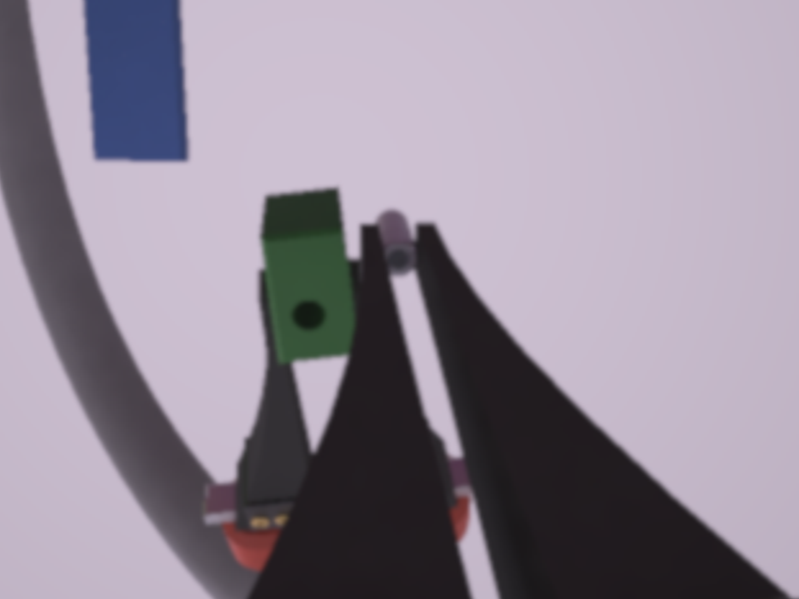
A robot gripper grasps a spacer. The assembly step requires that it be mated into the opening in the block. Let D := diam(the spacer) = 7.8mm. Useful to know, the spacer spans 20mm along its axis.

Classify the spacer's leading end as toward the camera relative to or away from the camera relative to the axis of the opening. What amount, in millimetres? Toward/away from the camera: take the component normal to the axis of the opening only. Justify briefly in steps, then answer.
Tip at (391, 225), opening at (308, 315)
Gap along the axis ≈ 2.5 mm
Pushed straight in, it lands at (390, 221)
Its miss has a component of 82.8 px toward the camera
Scale that way ≈ 3.84 px/mm
Offset = 82.8 / 3.84 = 21.6 mm
Final answer: toward, 21.6 mm

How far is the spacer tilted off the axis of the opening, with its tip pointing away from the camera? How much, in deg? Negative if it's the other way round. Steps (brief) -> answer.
If it were straight, the spacer would be seen about 24° from end-on
It's seen about 20° from end-on
Its back end leans 24 - 20 = 4° toward the camera, so its tip points away from the camera
Final answer: 4

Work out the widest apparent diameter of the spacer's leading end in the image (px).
34 px

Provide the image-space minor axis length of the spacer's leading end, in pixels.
32 px

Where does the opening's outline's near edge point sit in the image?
(306, 300)

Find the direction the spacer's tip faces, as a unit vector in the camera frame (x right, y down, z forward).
[0.01, -0.28, 0.96]
